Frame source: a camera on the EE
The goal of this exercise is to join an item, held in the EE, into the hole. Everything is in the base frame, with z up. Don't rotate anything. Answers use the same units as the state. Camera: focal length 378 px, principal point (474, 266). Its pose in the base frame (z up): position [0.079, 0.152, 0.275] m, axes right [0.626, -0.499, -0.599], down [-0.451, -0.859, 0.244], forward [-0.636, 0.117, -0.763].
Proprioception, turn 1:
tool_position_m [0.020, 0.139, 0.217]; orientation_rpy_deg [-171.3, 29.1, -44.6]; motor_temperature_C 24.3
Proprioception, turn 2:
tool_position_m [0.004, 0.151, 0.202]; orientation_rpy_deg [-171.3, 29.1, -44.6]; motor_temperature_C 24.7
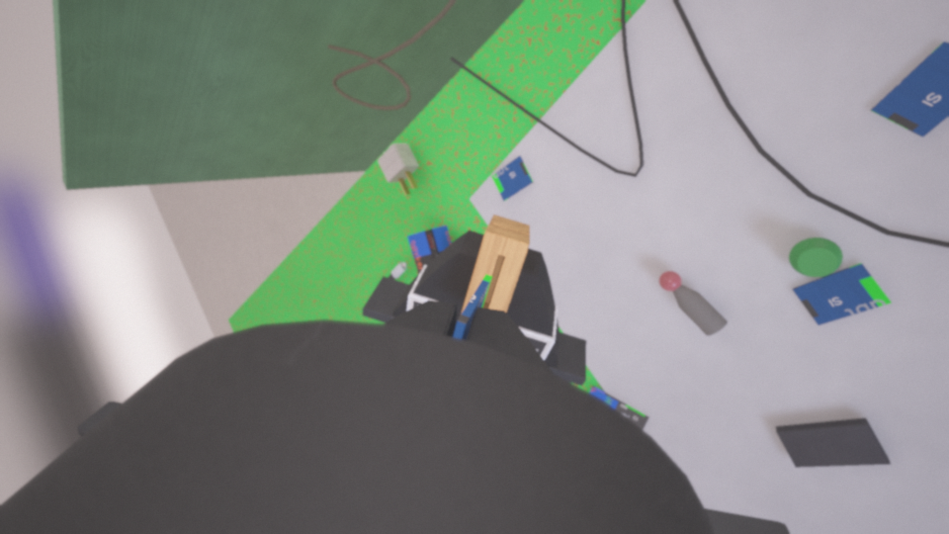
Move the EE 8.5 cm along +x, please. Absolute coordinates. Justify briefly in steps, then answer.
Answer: Now at [0.004, 0.151, 0.202]
Move by [0.085, 0.000, 0.000]
x: 0.004 + 0.085 = 0.089
y: 0.151 + 0.000 = 0.151
z: 0.202 + 0.000 = 0.202
So: [0.089, 0.151, 0.202]
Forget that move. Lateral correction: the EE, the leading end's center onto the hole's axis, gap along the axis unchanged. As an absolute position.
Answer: [0.006, 0.150, 0.201]
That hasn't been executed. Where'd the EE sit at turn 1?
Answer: [0.020, 0.139, 0.217]
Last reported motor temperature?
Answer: 24.7 C
